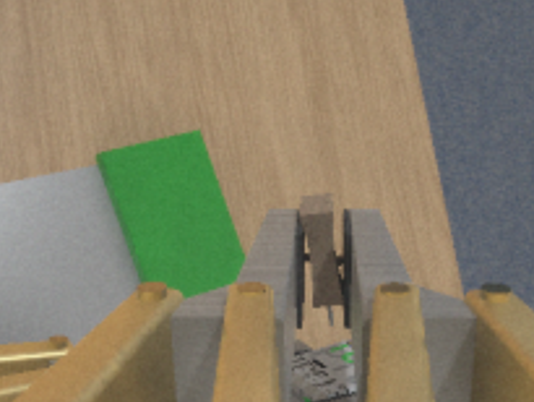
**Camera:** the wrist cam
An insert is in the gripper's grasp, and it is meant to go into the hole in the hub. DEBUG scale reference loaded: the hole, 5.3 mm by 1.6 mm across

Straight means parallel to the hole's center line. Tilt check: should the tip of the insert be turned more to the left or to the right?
left

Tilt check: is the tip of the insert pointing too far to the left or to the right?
right

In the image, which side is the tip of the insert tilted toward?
Right

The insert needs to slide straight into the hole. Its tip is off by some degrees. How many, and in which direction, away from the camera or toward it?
5.5 degrees, away from the camera.

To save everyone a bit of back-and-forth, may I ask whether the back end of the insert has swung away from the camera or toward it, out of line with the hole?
Toward

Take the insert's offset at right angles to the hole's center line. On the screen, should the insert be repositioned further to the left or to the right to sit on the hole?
It should be repositioned further to the left.

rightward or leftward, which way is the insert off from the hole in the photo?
rightward

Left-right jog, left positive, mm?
2.9 mm
